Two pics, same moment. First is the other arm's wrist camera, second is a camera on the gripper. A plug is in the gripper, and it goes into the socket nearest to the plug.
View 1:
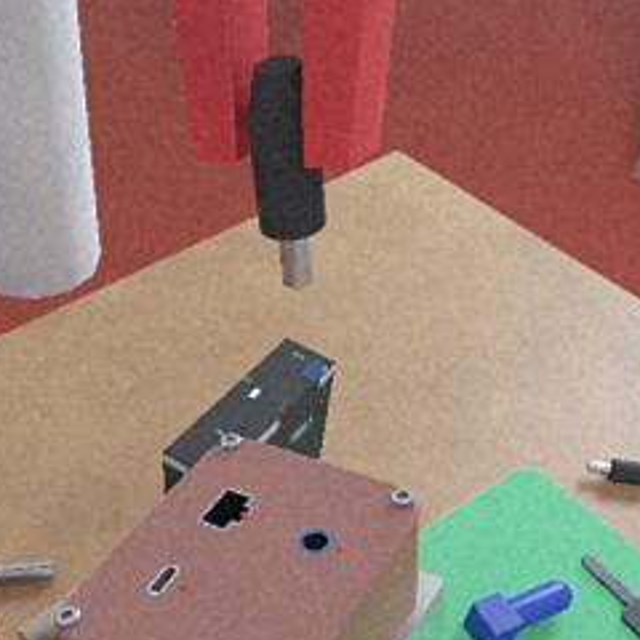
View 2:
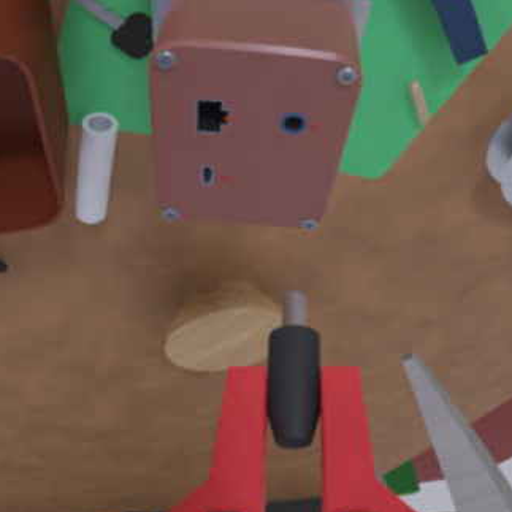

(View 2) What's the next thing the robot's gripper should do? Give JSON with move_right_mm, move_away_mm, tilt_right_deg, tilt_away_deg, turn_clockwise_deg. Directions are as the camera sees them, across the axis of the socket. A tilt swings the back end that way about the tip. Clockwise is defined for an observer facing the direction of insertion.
{"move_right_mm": -0.7, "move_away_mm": 2.4, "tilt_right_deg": 0, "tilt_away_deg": 0, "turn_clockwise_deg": 0}
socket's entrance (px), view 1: [315, 541]
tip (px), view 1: [298, 284]
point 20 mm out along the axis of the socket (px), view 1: [308, 475]
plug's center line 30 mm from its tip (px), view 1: [281, 103]
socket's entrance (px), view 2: [293, 123]
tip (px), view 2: [294, 295]
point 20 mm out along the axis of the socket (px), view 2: [293, 169]
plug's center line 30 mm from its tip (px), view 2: [293, 418]
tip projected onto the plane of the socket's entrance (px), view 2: [295, 117]
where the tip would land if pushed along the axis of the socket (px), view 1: [321, 535]
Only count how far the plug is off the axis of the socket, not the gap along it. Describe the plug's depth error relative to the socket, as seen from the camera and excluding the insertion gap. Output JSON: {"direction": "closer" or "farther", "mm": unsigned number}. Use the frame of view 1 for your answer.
{"direction": "farther", "mm": 1.9}
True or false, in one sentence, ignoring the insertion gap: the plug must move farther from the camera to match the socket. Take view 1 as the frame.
False, it must not move farther from the camera.
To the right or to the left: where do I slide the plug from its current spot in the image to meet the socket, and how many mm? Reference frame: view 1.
To the left, 1.7 mm
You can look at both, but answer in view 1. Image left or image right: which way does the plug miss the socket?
Image right
